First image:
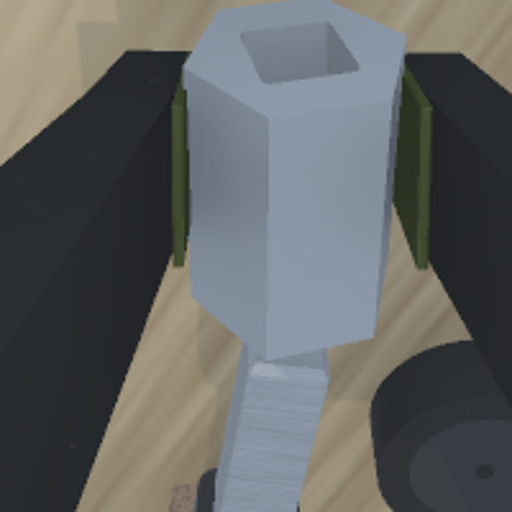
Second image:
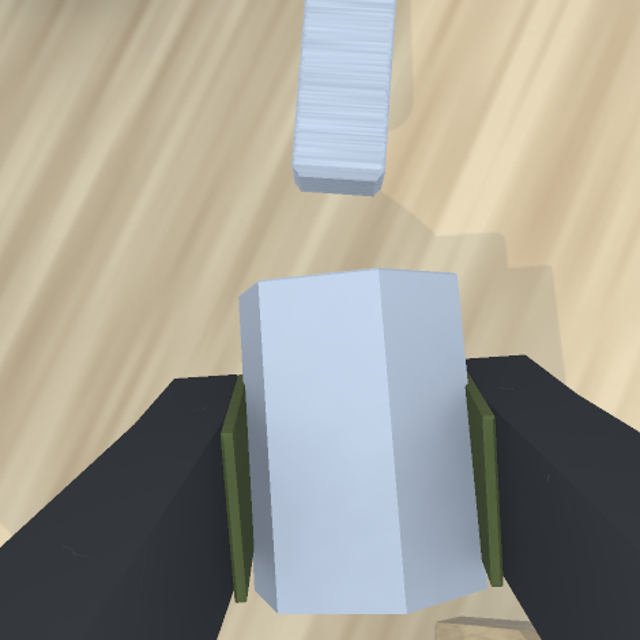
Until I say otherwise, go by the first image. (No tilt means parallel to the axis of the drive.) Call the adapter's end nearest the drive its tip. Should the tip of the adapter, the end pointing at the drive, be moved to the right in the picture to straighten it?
No
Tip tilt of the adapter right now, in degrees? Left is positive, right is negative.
-7.9°
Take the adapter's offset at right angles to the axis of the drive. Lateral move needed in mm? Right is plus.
2 mm
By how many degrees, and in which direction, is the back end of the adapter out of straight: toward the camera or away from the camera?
2.4°, toward the camera
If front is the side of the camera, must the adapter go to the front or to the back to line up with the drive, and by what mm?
To the back, 2 mm.
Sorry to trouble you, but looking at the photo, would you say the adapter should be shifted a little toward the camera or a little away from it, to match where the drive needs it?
away
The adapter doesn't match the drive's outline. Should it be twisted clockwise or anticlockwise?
clockwise
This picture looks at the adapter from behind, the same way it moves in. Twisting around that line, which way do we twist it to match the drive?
Clockwise.
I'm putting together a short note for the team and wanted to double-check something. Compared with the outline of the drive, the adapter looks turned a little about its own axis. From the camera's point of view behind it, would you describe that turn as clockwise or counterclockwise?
Counterclockwise
